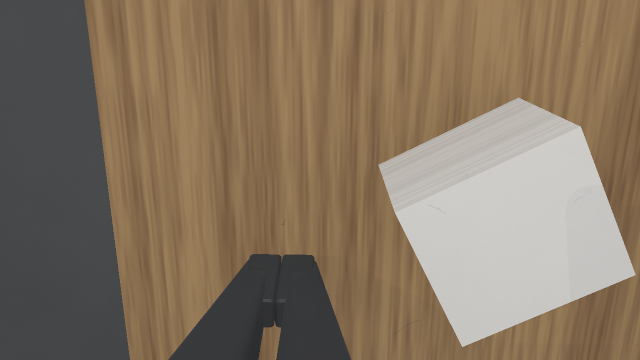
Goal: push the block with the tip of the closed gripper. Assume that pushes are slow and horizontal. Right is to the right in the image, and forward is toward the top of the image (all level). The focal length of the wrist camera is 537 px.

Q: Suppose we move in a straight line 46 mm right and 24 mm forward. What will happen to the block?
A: It slides, and turns clockwise by about 35° (seen from above).

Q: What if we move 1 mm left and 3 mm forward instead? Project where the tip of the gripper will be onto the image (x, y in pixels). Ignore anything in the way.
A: (277, 254)

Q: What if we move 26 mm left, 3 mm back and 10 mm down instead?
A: (193, 258)

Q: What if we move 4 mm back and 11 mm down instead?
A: (285, 260)
